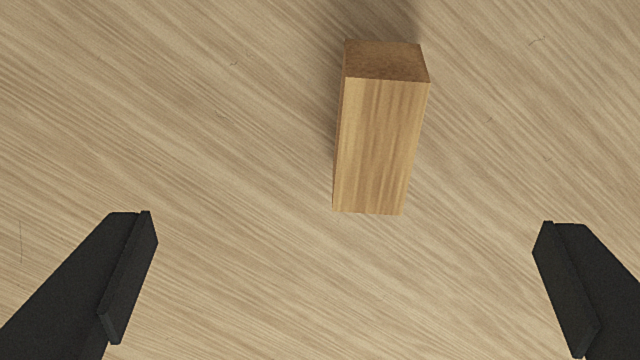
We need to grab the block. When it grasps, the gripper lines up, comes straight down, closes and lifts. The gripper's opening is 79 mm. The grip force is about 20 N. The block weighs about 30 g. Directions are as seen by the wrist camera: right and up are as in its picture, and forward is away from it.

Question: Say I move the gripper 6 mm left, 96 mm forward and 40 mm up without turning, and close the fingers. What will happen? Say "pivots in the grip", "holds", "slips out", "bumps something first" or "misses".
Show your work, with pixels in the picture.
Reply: Open fingertips: (217, 103) and (417, 108)
Their height above the table: 6 mm
Way in: clear.
The fingers overlap it by 24 mm from their tips.
Width at the pads: 28 mm
Once gripped, the pads press on it about 5° from head-on.
Weight: about 30 g
Center of mass: (374, 130), 5 mm horizontally from the middle of where it's gripped
The pads can hold that.
Answer: holds
